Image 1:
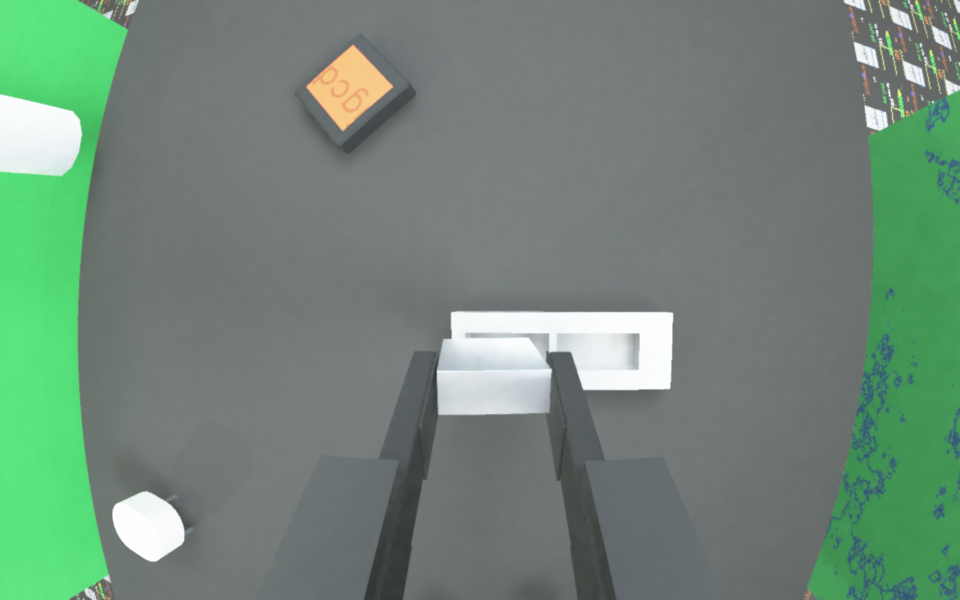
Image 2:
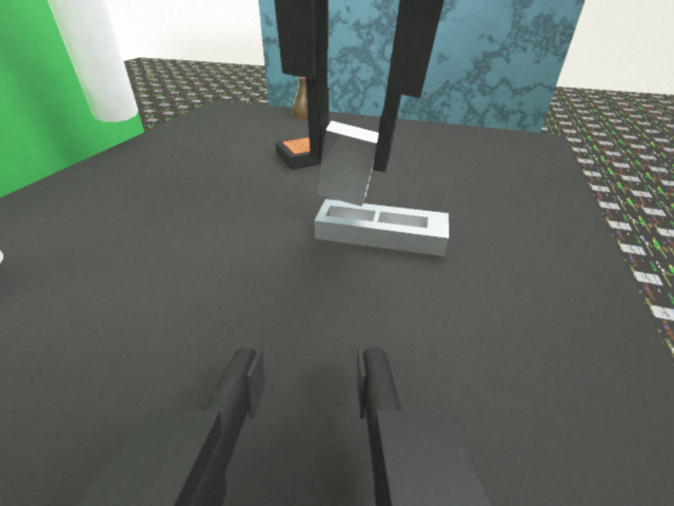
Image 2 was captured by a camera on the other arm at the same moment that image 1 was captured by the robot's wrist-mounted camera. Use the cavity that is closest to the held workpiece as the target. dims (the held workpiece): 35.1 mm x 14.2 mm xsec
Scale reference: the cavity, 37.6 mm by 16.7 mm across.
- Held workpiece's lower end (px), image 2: (341, 195)
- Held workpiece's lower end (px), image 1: (486, 355)
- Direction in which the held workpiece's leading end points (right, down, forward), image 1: [-0.04, -0.11, 0.99]
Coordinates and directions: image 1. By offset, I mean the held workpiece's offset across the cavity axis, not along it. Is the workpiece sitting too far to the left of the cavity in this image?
Yes
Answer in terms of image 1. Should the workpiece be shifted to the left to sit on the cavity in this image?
No
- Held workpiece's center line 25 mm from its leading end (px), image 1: (489, 370)
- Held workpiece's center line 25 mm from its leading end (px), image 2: (347, 167)
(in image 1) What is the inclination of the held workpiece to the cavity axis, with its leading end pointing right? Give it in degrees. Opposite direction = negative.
-10
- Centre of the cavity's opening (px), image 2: (350, 213)
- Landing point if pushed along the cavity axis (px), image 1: (489, 351)
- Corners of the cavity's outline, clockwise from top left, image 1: (465, 332), (549, 332), (549, 370), (465, 369)
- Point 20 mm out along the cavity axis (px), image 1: (503, 357)
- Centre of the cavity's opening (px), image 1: (507, 351)
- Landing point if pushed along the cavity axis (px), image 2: (341, 212)
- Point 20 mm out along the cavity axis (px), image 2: (351, 190)
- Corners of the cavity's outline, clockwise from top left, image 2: (330, 205), (376, 210), (373, 221), (325, 215)
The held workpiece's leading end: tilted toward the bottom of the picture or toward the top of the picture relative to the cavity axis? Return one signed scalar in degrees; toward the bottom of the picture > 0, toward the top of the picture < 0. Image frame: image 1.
-6
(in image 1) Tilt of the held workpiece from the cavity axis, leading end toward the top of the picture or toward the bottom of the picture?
Up
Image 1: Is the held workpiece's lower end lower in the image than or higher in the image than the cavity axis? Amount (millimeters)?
0 mm
